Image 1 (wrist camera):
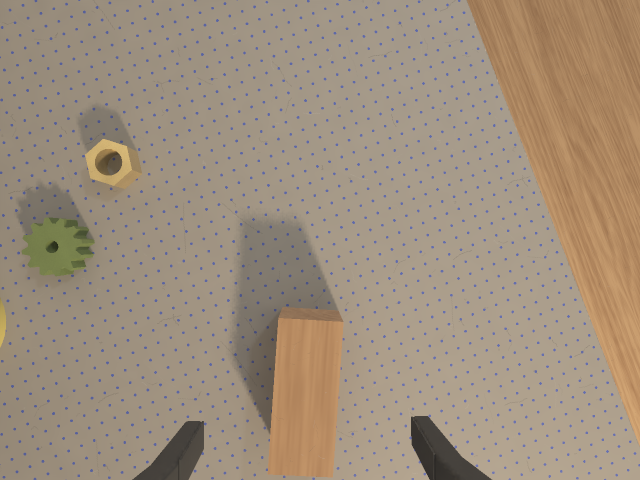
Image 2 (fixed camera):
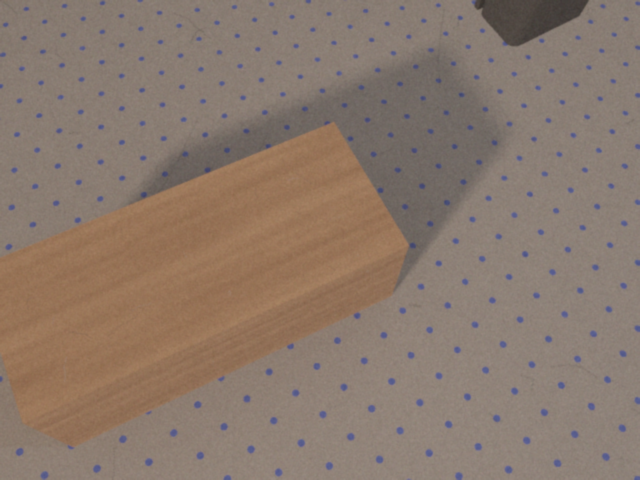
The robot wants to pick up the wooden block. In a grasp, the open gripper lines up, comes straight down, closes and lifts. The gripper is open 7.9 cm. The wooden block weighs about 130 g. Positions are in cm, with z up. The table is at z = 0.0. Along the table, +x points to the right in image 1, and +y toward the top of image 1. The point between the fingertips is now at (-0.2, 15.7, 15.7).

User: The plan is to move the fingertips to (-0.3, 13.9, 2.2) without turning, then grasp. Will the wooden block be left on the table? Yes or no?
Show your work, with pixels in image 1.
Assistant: Open fingertips: (254, 360) and (357, 358)
Their height above the table: 2.2 cm
Way in: clear.
The fingers overlap it by 2.0 cm from their tips.
Width at the pads: 4.6 cm
Once gripped, the pads press on it head-on.
Weight: about 130 g
Center of mass: (305, 385), 2.1 cm horizontally from the middle of where it's gripped
The pads can hold that.
Answer: No

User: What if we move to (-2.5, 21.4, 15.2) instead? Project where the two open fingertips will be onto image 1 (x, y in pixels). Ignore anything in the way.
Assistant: (148, 282) and (351, 280)

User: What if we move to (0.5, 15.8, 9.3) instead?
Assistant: (249, 370) and (389, 367)
